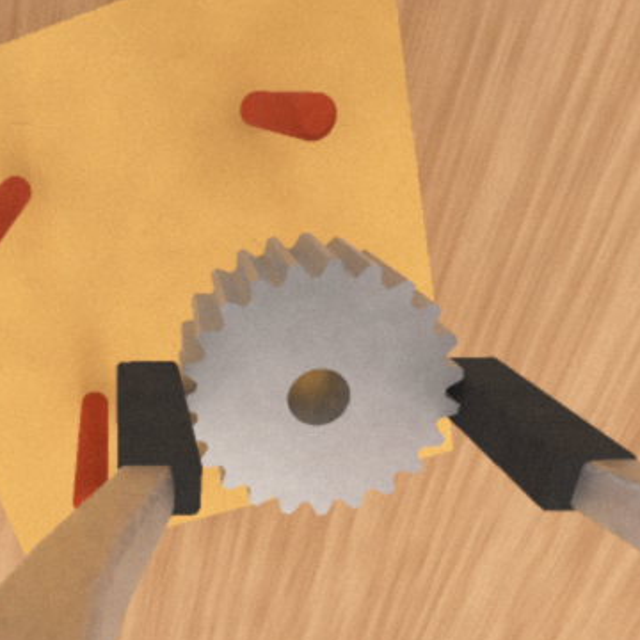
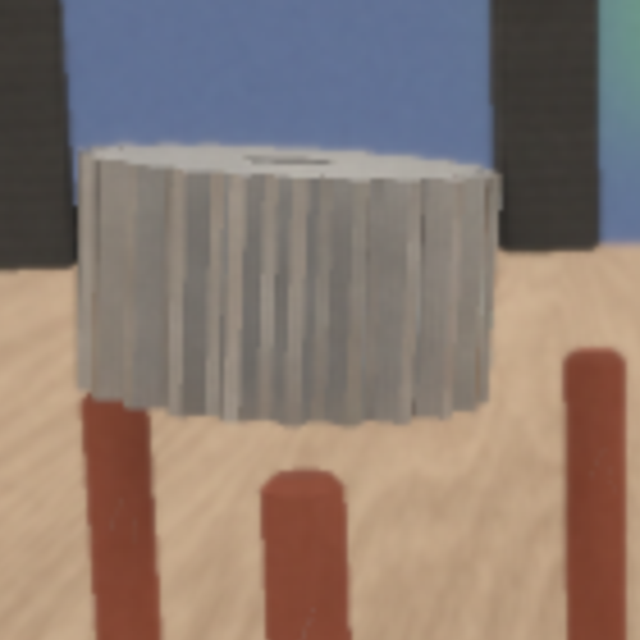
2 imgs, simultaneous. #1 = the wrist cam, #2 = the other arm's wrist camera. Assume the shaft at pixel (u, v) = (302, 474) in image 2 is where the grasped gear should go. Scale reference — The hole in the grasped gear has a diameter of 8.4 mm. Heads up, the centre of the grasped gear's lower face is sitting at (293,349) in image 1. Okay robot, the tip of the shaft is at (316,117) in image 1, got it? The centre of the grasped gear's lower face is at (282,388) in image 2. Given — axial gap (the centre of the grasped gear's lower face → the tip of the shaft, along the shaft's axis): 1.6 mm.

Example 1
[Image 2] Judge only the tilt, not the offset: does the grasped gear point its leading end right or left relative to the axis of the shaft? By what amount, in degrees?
4° left
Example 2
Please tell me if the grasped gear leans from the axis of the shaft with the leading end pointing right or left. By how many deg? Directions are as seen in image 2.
4° left
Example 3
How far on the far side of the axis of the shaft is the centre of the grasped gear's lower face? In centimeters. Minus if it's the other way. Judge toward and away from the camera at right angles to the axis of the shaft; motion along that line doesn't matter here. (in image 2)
3.49
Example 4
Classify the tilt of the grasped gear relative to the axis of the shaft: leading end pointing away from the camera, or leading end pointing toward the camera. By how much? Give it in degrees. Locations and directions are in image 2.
1° away
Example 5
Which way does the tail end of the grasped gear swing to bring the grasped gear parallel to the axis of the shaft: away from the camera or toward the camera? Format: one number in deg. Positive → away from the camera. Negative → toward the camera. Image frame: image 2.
1
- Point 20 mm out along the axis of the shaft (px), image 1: (362,124)
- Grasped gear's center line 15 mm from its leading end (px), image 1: (311,383)
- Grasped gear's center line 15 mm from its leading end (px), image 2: (288,222)
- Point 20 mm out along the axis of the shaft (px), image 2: (291,209)
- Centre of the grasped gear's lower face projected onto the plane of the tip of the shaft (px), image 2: (283,406)
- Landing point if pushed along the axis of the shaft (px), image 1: (290,346)
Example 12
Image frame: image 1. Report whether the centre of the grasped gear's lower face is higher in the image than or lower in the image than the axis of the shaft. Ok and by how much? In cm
3.49 cm lower
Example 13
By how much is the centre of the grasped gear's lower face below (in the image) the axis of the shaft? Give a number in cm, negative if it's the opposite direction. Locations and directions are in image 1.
3.49
